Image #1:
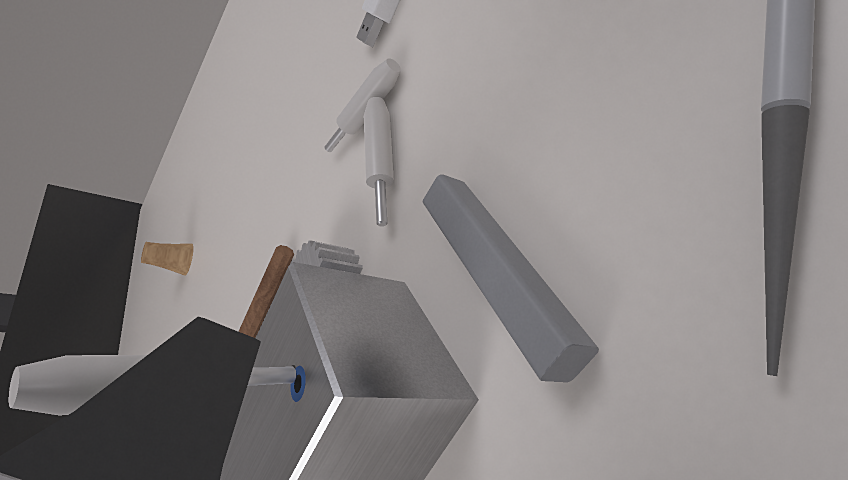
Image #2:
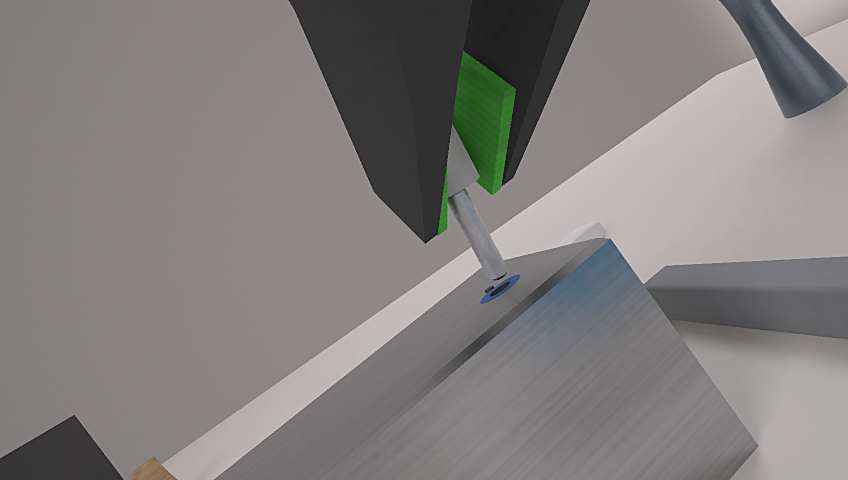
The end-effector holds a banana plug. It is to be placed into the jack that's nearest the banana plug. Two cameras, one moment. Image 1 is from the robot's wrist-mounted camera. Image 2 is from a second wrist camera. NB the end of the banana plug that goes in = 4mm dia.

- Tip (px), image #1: (293, 374)
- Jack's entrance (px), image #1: (298, 383)
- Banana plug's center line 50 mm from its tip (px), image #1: (51, 385)
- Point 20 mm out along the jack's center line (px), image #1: (215, 380)
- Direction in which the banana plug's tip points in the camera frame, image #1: [0.67, 0.16, 0.72]
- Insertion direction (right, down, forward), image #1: [0.80, 0.20, 0.57]
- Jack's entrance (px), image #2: (500, 289)
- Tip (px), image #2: (499, 276)
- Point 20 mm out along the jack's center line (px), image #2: (434, 198)
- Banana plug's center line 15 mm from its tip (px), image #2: (461, 205)
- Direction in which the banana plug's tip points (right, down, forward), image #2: [0.48, 0.86, 0.18]
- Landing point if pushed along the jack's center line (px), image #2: (504, 283)
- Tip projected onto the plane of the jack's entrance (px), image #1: (299, 375)
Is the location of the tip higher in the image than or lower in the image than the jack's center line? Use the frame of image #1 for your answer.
Higher
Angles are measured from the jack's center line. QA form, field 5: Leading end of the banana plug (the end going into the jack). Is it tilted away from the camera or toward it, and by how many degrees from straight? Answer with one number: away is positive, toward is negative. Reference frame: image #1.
10°
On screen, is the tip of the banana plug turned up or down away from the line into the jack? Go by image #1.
up
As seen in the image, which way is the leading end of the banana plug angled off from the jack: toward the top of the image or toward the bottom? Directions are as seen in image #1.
top
